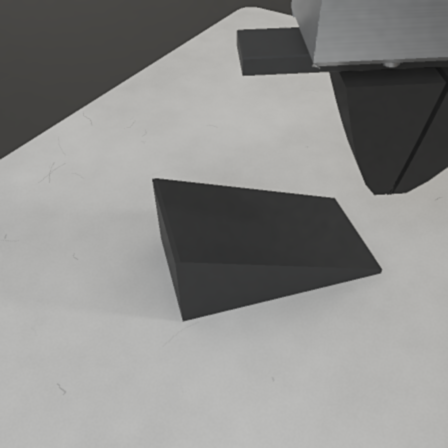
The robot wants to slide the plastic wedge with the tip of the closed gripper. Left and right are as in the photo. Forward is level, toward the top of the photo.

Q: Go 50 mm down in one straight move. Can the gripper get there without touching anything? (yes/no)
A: no
